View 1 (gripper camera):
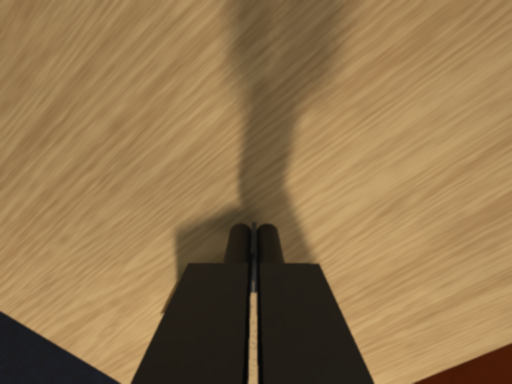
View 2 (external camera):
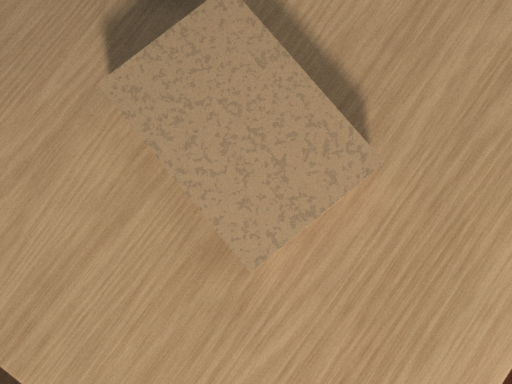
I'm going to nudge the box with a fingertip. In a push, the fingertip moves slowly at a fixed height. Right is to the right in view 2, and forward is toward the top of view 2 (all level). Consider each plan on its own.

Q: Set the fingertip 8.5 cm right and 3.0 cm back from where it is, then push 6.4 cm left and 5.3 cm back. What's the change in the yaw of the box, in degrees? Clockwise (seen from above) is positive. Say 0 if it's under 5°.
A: 0

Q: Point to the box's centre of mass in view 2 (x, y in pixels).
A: [239, 130]

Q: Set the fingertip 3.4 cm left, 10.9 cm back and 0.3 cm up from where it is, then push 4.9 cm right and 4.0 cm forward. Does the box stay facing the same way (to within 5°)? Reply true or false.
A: false

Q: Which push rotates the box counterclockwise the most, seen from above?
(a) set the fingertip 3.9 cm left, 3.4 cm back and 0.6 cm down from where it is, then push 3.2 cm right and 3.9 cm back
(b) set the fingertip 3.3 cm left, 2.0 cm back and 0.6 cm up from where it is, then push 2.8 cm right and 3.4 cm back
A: (a)

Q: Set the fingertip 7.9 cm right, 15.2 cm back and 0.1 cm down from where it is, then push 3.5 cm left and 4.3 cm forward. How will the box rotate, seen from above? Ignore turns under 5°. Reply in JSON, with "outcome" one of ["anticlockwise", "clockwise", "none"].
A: {"outcome": "none"}

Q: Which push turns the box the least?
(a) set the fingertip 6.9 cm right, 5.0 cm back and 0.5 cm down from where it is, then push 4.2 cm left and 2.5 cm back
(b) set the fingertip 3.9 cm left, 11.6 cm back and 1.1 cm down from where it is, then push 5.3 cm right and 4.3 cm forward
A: (a)

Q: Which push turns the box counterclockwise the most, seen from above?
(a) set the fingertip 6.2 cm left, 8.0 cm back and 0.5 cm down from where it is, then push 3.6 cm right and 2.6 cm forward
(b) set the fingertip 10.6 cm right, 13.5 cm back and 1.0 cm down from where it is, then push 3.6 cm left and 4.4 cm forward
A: (b)
